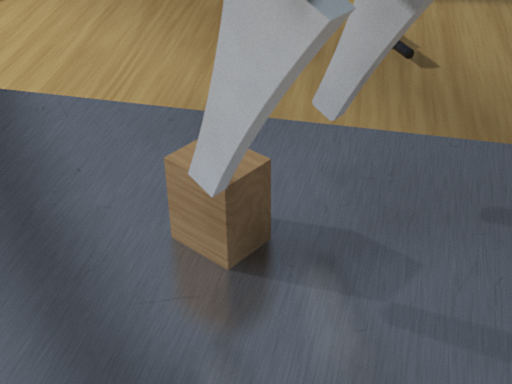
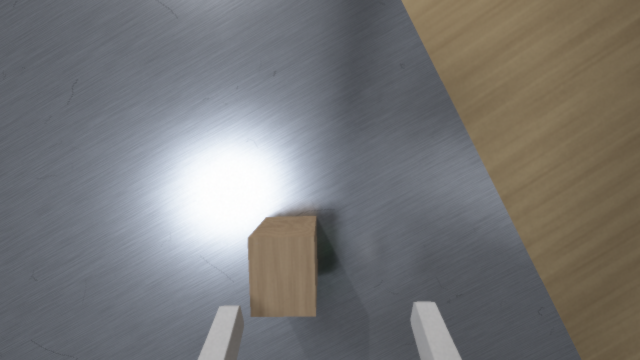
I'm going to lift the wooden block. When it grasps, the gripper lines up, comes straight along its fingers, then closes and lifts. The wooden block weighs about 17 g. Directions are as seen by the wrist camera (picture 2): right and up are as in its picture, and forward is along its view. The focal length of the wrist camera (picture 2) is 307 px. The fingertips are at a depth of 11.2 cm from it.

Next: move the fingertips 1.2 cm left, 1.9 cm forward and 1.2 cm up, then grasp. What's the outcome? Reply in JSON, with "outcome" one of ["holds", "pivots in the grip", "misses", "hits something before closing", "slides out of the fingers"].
{"outcome": "holds"}

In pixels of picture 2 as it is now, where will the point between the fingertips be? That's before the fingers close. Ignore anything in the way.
(298, 264)

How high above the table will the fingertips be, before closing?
2.1 cm

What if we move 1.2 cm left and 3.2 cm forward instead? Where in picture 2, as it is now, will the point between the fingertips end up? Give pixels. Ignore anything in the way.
(299, 282)
